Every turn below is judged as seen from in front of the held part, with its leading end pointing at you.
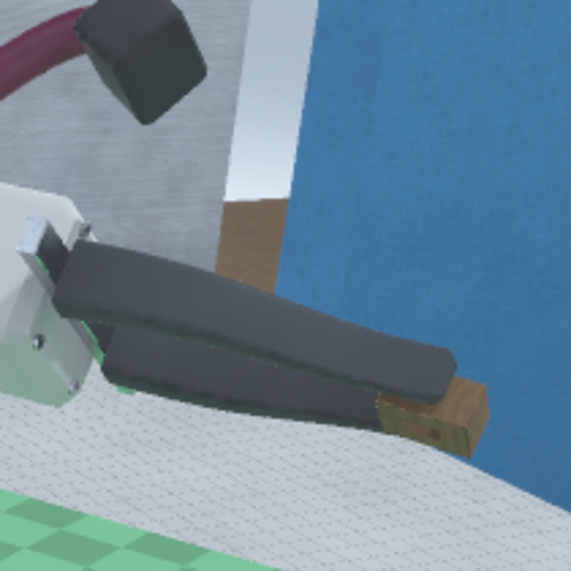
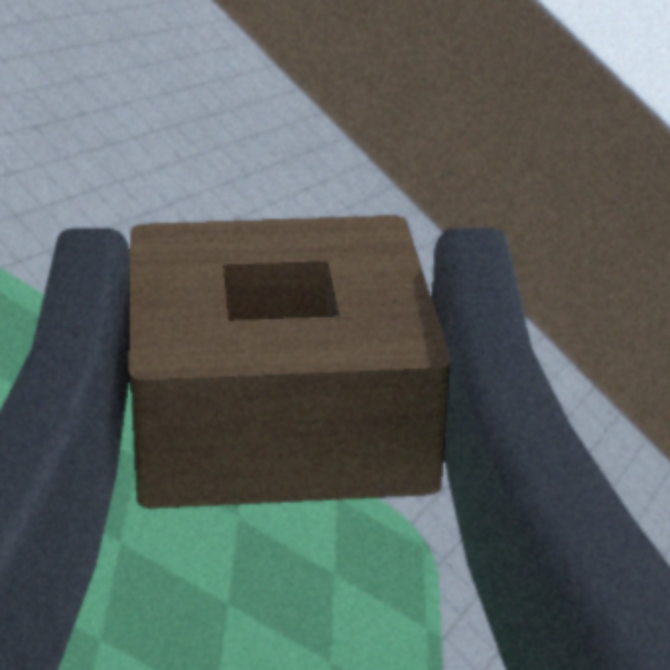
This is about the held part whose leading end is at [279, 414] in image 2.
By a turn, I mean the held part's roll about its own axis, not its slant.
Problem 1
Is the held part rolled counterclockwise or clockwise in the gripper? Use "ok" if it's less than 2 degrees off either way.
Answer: Clockwise
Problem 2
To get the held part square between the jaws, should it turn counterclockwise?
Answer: Yes
